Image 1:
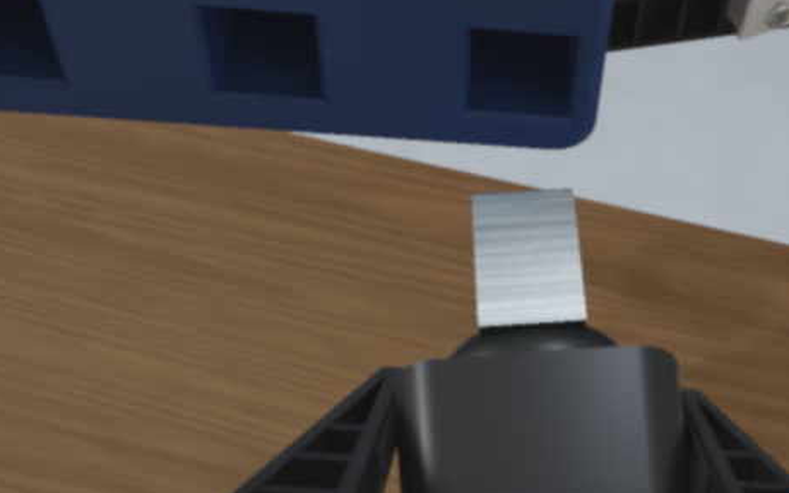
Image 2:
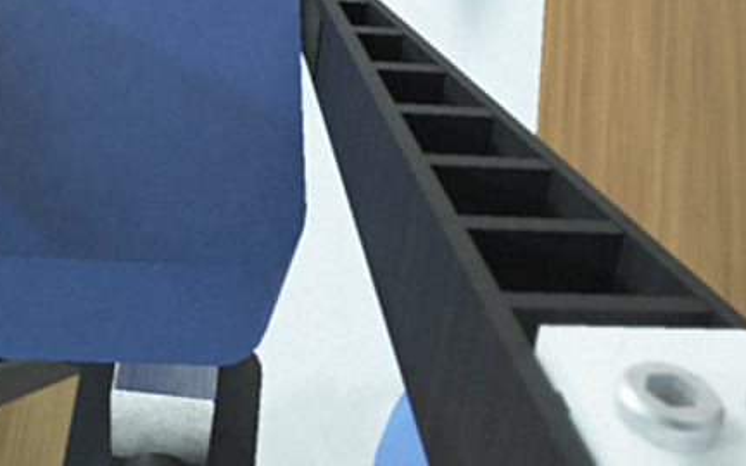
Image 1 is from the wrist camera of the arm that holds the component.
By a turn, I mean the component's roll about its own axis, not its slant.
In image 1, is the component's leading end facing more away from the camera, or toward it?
Away

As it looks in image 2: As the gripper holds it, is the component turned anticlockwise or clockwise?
Clockwise
